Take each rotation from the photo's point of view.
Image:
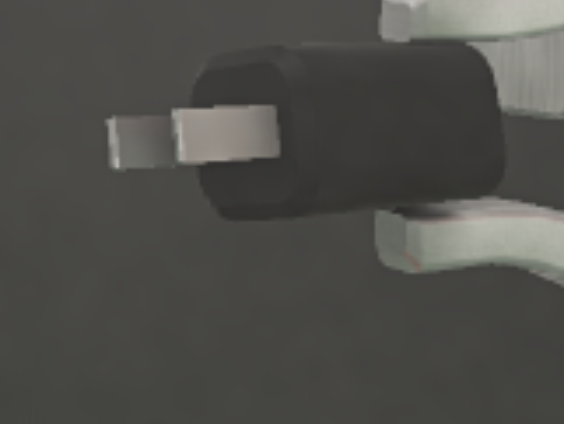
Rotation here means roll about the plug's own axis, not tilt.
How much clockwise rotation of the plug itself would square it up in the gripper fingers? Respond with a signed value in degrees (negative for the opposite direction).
13
